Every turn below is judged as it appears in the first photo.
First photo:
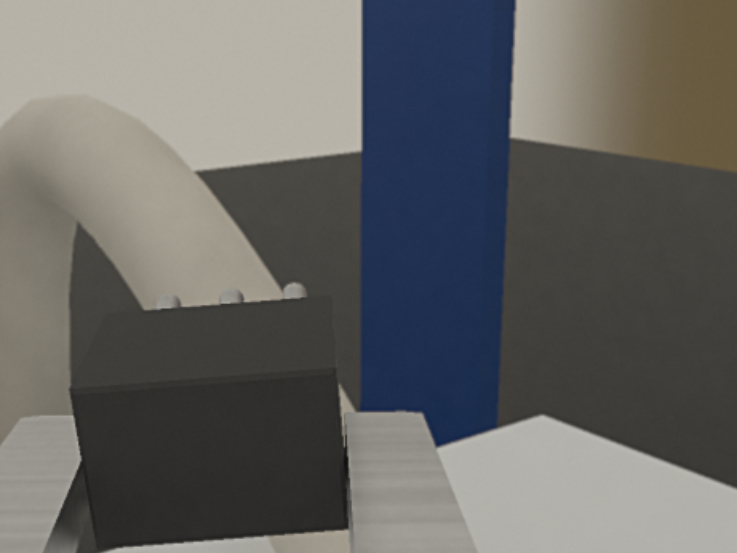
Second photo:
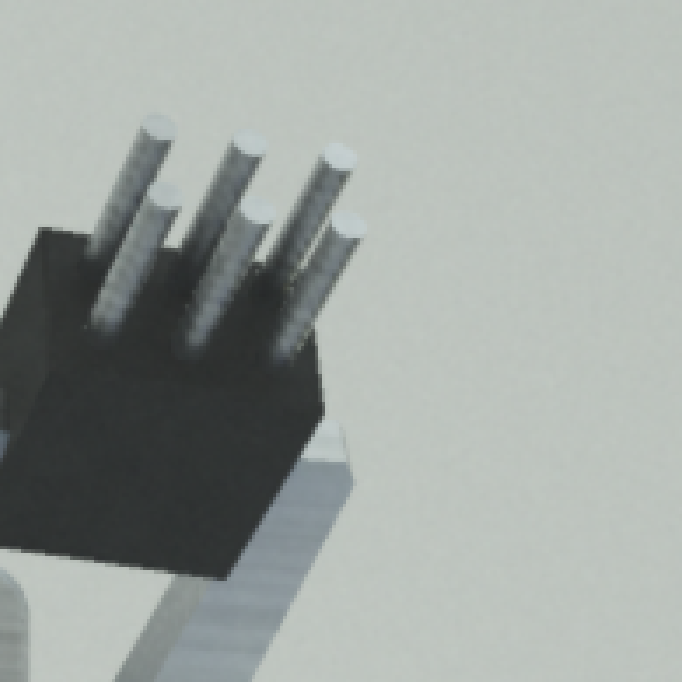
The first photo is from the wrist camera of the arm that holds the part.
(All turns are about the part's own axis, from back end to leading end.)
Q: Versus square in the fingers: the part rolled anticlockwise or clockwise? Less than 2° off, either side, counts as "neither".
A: anticlockwise
